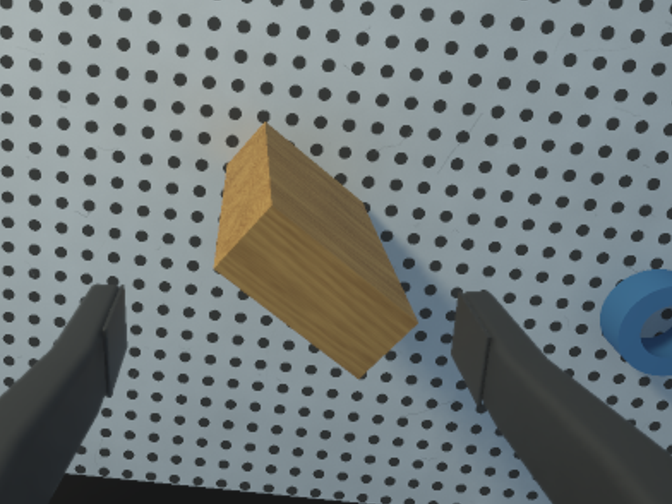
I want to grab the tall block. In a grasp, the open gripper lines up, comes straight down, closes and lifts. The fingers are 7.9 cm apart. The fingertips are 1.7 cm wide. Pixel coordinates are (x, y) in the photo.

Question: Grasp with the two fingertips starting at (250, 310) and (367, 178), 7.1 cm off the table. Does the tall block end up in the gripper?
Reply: Yes
